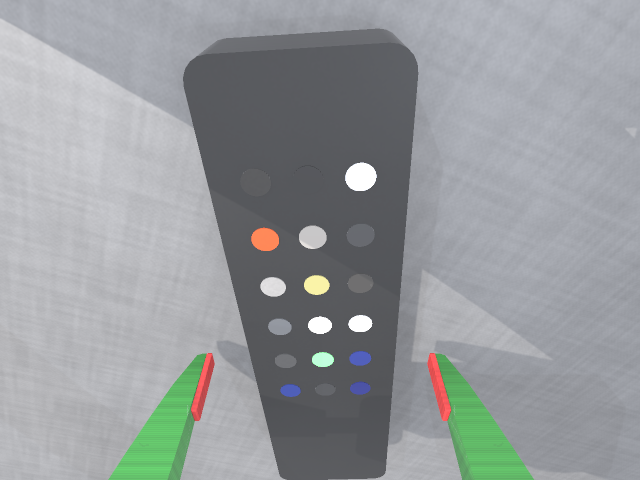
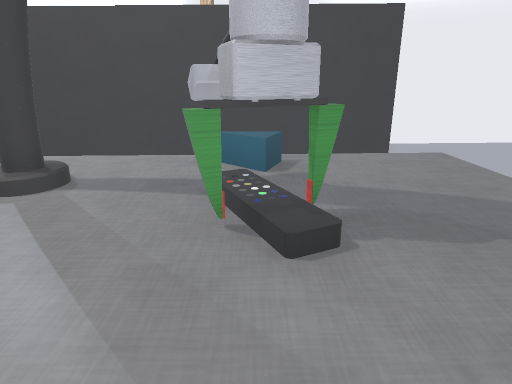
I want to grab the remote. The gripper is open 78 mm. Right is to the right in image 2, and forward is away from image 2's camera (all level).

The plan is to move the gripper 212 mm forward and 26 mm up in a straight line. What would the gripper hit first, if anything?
The remote
